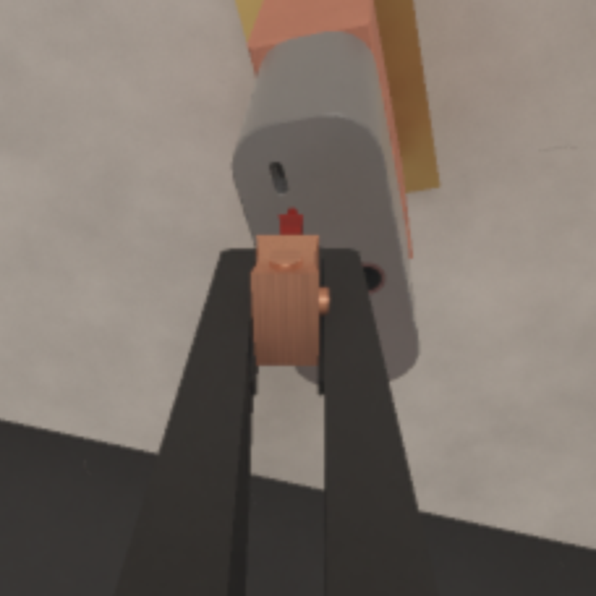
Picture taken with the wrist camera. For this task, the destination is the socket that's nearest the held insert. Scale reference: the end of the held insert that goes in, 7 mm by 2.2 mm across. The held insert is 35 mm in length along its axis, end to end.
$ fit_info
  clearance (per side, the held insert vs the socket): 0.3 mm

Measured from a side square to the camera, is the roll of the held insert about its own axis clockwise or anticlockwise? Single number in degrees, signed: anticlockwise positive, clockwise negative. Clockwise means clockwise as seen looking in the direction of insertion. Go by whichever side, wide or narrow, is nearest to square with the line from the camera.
5
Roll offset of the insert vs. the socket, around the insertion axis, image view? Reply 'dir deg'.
cw 12
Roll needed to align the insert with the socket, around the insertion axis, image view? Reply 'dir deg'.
ccw 12
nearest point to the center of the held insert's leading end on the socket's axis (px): (274, 203)
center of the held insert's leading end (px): (292, 223)
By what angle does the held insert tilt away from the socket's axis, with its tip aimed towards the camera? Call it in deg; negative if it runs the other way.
-5
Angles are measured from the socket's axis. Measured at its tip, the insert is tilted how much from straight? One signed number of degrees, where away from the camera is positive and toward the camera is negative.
+5°
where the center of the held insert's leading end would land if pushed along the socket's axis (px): (296, 197)
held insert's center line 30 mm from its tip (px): (287, 304)
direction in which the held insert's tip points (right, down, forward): [0.00, -0.48, 0.88]
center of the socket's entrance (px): (278, 178)
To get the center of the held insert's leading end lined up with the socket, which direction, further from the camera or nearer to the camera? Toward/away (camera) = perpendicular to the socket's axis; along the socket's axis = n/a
nearer
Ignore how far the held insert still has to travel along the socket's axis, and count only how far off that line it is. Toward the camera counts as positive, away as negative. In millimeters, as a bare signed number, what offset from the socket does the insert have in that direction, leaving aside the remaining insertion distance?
-4
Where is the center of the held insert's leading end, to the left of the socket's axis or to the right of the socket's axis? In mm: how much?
right, 4 mm
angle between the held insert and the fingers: 26°
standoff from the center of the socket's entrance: 10 mm
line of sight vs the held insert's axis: 27°
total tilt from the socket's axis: 6°
